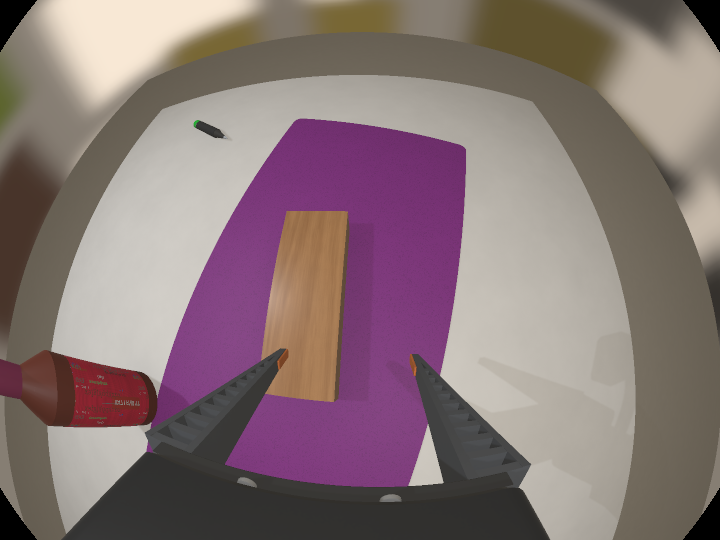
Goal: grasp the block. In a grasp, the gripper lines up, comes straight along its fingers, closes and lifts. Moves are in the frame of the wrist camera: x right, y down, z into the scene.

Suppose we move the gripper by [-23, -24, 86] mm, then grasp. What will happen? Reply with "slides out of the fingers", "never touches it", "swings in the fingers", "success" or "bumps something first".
bumps something first

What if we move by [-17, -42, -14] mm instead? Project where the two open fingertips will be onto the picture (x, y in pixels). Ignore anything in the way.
[250, 284] and [384, 289]

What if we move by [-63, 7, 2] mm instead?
[204, 353] and [303, 366]

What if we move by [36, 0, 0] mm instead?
[348, 354] and [466, 353]

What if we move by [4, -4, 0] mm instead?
[294, 347] and [416, 351]

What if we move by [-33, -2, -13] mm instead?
[230, 352] and [353, 364]

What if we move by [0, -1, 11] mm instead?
[293, 345] and [406, 350]

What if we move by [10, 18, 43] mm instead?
[317, 358] and [411, 361]

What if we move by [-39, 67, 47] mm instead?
[265, 405] and [348, 413]
